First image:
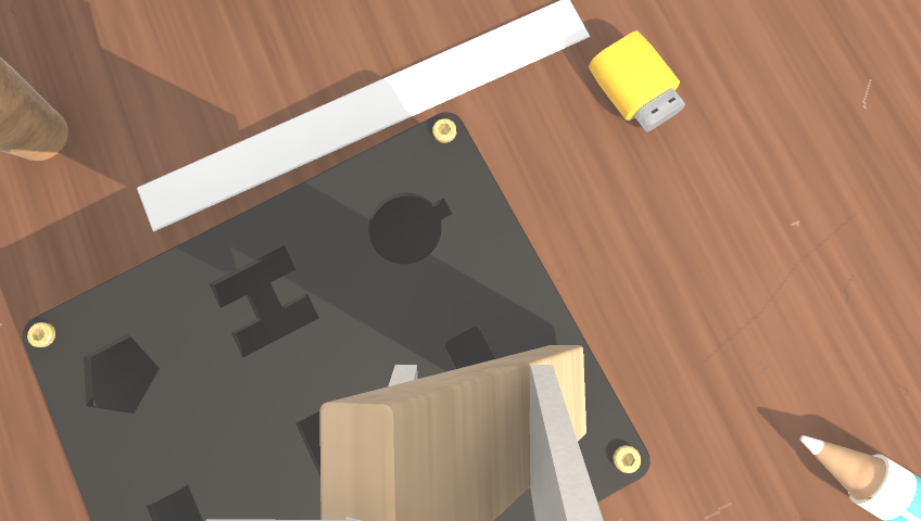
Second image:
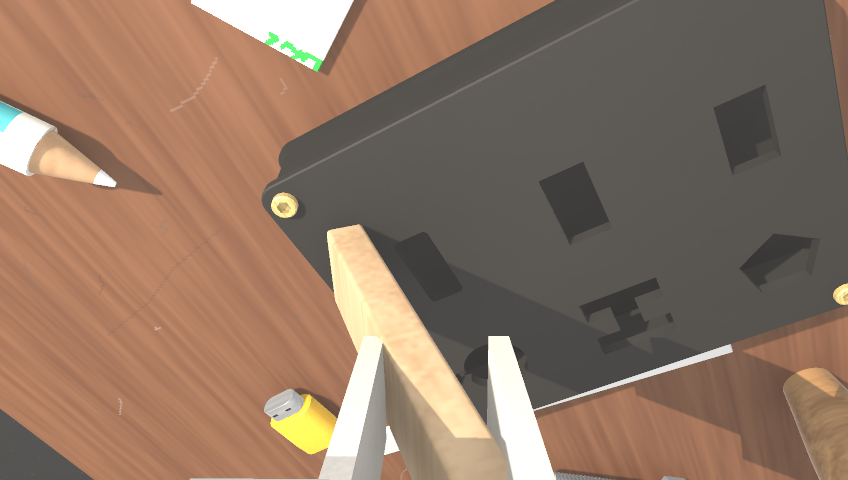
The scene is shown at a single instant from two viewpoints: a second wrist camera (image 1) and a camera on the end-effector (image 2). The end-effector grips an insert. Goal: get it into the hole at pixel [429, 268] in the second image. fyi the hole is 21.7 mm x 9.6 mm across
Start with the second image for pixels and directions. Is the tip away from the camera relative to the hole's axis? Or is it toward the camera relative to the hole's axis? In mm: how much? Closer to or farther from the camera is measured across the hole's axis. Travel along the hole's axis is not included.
Toward, 1.6 mm

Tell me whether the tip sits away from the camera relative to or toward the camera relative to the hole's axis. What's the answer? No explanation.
Toward

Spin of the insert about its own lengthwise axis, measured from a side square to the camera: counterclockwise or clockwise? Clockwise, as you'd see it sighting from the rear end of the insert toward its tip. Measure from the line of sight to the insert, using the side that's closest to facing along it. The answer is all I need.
Clockwise

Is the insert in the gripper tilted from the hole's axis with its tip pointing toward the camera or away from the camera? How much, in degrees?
Away, 10 deg

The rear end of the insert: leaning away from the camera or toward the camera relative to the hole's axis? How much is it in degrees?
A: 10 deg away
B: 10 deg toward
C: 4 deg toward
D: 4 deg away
B

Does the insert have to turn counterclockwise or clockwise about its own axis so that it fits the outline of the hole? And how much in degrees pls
Counterclockwise, 28 deg

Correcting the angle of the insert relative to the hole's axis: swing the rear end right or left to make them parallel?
Left

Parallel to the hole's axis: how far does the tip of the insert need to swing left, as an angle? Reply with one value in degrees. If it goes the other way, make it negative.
-19
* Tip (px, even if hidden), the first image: (566, 389)
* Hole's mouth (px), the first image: (480, 373)
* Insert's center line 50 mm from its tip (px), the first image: (498, 427)
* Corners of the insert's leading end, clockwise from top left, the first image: (549, 347), (581, 347), (584, 432), (552, 430)
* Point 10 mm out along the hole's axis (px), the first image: (480, 372)
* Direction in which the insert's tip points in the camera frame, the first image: [0.38, 0.06, 0.92]
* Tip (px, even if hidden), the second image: (347, 263)
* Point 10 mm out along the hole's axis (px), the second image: (429, 293)
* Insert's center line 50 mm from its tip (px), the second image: (413, 391)
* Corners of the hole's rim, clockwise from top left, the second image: (392, 245), (425, 230), (464, 289), (432, 302)
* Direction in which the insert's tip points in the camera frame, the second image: [-0.35, -0.43, 0.83]
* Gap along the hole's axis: 2.6 mm
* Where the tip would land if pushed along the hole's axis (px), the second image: (348, 256)
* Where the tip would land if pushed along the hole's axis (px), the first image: (565, 389)

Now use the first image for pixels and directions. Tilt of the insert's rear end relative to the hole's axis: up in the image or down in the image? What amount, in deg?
Down, 7 deg
